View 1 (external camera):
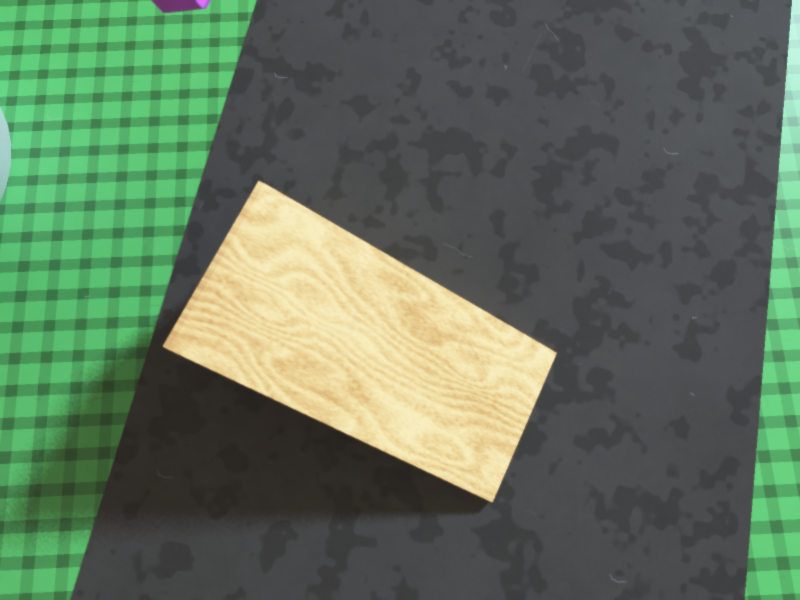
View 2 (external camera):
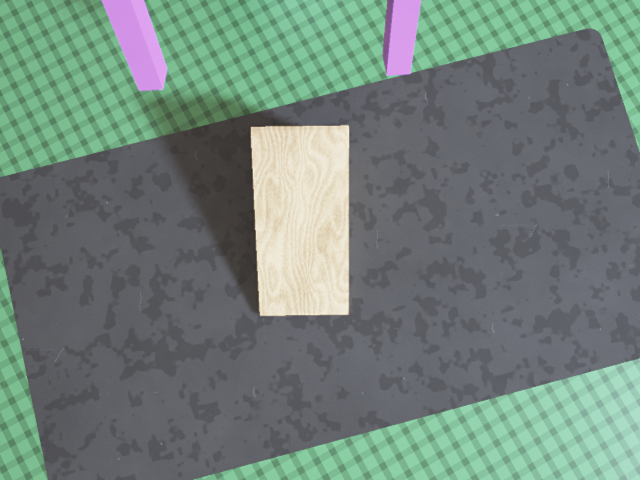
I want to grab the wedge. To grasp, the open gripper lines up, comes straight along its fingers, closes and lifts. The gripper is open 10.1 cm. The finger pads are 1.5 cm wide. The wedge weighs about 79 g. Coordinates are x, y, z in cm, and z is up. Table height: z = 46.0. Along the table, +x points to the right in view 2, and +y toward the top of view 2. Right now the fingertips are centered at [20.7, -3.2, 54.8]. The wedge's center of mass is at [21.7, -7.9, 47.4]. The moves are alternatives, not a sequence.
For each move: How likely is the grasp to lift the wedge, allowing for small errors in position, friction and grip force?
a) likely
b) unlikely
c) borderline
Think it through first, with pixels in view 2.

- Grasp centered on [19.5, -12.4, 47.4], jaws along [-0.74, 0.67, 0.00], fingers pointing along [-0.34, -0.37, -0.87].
Open fingertips: [203, 219] and [326, 332]
Their height above the table: 1.4 cm
Way in: clear.
The fingers overlap it by 0.9 cm from their tips.
They meet a corner or a slope.
That's too steep for friction to hold.
Answer: b

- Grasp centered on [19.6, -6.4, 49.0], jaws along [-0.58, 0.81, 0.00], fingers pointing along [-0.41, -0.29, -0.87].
Open fingertips: [214, 102] and [314, 242]
Their height above the table: 3.0 cm
Way in: clear.
The fingers overlap it by 1.7 cm from their tips.
They meet a corner or a slope.
That's too steep for friction to hold.
Answer: b

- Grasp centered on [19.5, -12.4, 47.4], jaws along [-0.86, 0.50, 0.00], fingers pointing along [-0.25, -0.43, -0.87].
Open fingertips: [193, 233] and [337, 317]
Their height above the table: 1.4 cm
Way in: clear.
The fingers overlap it by 0.8 cm from their tips.
They meet a corner or a slope.
That's too steep for friction to hold.
Answer: b

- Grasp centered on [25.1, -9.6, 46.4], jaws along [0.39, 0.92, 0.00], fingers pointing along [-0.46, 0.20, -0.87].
Open fingertips: [325, 305] and [386, 158]
Their height above the table: 0.4 cm
Way in: a finger hits the wedge at [333, 311].
Answer: b

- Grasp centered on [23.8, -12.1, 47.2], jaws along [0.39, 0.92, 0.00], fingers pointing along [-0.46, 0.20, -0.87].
Open fingertips: [303, 349] and [368, 195]
Their height above the table: 1.2 cm
Way in: clear.
The fingers overlap it by 0.6 cm from their tips.
They only catch its edge, so the first finger pushes it aside.
Answer: b

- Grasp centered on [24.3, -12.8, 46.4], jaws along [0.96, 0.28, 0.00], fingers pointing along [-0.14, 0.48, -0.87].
Open fingertips: [265, 305] and [420, 259]
Their height above the table: 0.4 cm
Way in: a finger hits the wedge at [266, 315].
Answer: b
